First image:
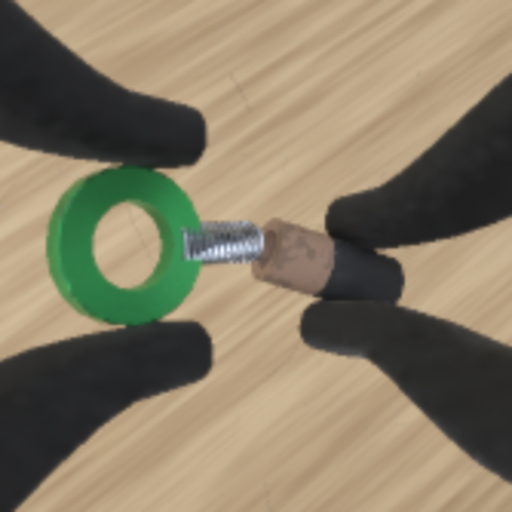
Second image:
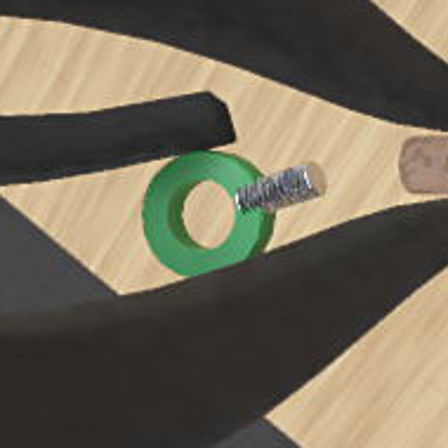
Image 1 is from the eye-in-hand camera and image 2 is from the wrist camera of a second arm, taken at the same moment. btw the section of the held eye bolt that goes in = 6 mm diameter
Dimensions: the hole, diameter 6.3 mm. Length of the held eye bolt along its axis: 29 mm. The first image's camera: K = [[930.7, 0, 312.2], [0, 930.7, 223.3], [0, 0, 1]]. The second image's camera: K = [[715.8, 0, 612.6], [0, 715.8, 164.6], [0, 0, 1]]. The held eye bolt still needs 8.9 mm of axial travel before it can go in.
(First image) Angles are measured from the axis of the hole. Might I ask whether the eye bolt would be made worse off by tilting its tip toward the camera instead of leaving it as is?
No

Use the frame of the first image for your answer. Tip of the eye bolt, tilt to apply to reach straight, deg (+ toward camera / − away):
12°

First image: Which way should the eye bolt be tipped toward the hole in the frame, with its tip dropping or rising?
dropping

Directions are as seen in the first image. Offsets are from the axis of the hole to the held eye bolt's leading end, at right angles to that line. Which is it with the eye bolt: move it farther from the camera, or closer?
Move it farther from the camera, 14.3 mm.

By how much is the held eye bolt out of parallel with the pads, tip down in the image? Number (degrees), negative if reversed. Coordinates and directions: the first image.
0
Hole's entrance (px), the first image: [266, 248]
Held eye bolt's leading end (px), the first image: [252, 241]
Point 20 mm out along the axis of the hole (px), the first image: [149, 211]
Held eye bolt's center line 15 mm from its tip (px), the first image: [156, 244]
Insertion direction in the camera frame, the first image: [0.85, 0.29, 0.45]
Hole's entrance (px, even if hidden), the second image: [414, 165]
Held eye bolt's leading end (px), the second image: [317, 177]
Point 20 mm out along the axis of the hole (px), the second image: [314, 165]
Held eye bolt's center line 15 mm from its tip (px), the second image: [231, 206]
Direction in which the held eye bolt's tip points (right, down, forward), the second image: [0.95, -0.31, -0.08]
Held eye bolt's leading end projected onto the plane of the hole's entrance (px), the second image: [367, 178]
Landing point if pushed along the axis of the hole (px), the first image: [306, 259]
